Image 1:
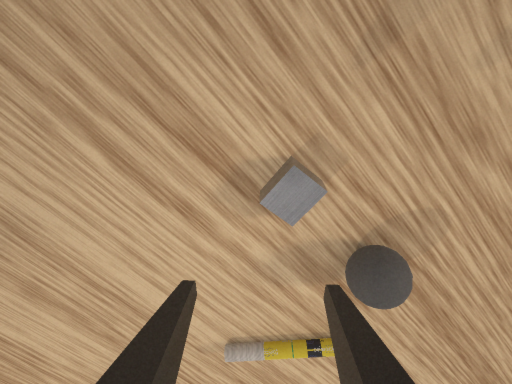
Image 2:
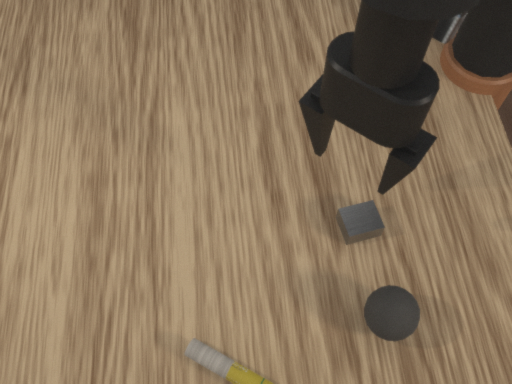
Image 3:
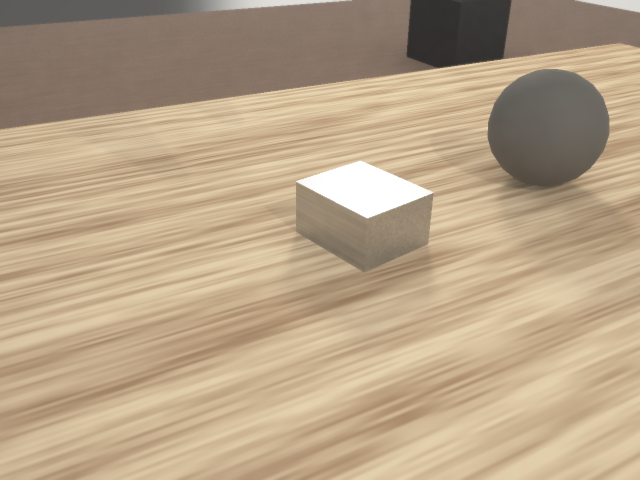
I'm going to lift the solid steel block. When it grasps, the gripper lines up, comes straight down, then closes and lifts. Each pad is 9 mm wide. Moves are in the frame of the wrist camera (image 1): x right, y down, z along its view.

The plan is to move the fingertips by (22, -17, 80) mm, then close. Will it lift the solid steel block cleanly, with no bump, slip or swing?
No

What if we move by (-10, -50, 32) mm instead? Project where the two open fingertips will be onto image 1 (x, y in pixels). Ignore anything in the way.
(190, 175) and (290, 177)
